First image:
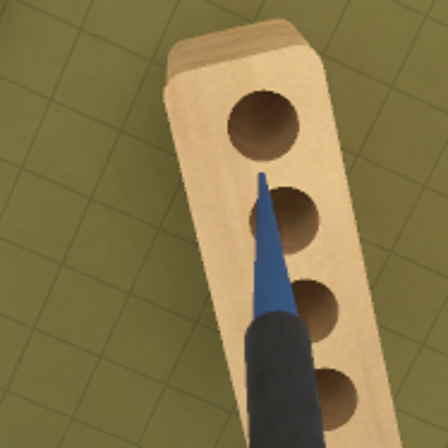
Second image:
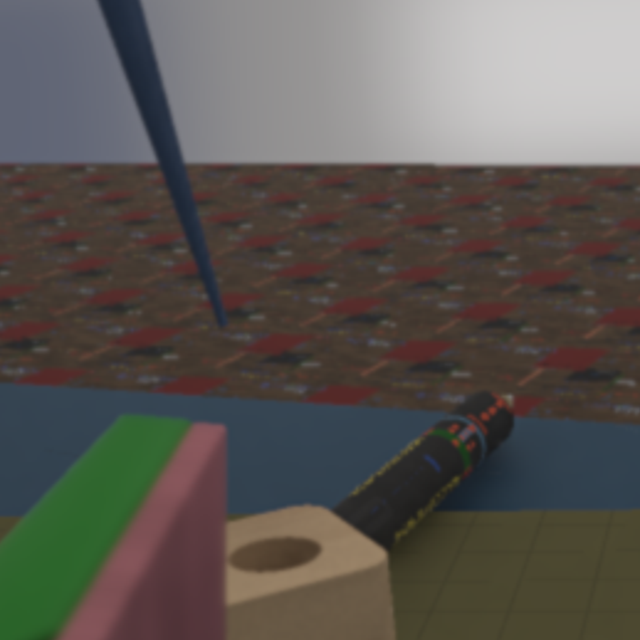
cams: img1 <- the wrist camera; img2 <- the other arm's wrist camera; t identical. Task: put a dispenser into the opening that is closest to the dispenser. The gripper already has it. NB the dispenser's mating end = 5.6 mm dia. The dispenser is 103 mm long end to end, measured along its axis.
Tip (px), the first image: (261, 175)
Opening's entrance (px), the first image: (263, 126)
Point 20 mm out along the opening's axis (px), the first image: (270, 147)
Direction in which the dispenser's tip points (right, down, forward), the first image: [0.00, -0.45, 0.90]
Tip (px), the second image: (223, 325)
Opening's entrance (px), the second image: (275, 554)
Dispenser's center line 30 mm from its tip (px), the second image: (142, 73)
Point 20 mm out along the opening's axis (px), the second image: (255, 400)
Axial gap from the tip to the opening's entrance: 29 mm
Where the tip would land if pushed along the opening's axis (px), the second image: (254, 552)
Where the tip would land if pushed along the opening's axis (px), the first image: (252, 140)
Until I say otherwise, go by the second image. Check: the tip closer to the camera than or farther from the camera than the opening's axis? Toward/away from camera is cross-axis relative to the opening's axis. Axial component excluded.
Farther
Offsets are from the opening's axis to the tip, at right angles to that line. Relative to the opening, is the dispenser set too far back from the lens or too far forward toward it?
Too far back from the lens, 2 mm.
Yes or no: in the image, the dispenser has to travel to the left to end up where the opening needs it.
No
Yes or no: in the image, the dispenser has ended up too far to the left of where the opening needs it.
Yes
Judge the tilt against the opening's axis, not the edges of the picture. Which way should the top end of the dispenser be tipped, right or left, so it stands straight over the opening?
It should be tipped right.
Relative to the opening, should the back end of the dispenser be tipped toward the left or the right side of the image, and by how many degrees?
Toward the right side, 10 degrees
